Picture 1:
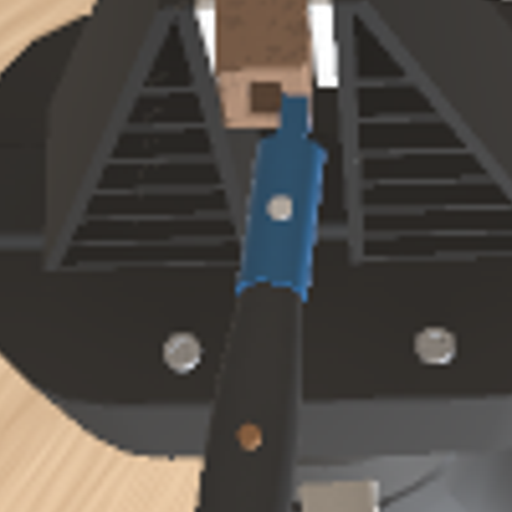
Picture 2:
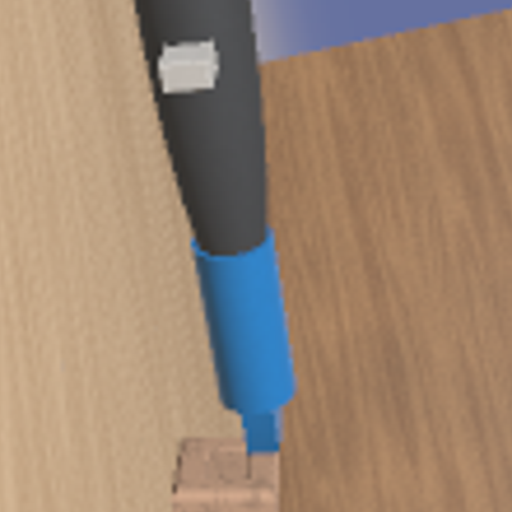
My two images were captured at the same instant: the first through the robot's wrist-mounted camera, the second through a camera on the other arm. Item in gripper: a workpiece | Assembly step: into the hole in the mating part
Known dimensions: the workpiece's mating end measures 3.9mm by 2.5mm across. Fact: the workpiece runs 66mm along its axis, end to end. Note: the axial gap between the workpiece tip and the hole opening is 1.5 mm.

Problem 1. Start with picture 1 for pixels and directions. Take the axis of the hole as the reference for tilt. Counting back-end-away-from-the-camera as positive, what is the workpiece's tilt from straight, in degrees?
9 degrees

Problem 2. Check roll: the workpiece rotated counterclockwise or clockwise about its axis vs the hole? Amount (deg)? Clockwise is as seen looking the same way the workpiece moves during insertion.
Hard to tell from this view: somewhere between 30° clockwise and 13° counterclockwise. I'd look again from closer, or from another side.

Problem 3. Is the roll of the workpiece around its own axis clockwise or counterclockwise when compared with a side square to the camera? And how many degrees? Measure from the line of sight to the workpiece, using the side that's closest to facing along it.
Unclear from this view: somewhere between 13° clockwise and 32° counterclockwise. A closer look or another angle would help.

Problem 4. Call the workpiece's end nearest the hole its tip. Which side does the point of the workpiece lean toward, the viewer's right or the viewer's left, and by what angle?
The viewer's right, 7°

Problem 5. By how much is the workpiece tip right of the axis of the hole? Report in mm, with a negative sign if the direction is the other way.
2.9

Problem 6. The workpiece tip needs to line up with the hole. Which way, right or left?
left

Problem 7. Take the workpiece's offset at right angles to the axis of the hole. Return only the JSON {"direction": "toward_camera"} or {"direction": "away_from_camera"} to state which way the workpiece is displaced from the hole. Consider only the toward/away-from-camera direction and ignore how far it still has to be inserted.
{"direction": "toward_camera"}

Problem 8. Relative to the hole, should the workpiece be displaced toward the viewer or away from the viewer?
Away from the viewer
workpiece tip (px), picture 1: (296, 104)
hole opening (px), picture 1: (264, 99)
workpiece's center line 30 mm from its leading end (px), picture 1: (252, 439)
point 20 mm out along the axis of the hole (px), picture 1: (261, 299)
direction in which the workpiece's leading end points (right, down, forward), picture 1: [0.12, -0.93, 0.36]
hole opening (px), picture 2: (227, 463)
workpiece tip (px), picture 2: (265, 438)
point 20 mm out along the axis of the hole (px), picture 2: (222, 216)
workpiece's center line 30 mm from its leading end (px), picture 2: (204, 74)
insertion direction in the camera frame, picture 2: [0.00, 0.93, 0.37]
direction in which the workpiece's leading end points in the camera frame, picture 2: [0.12, 0.86, 0.50]
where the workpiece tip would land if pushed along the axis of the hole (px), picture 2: (265, 456)
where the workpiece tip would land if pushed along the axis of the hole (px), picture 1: (296, 90)
